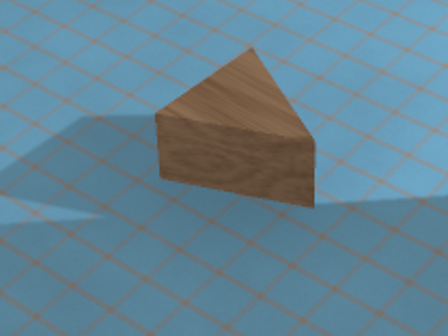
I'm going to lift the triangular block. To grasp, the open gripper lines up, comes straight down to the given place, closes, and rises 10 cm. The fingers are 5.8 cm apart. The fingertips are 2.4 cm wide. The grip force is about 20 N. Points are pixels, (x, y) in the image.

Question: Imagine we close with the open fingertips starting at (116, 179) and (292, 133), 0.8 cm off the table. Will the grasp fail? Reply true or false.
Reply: false
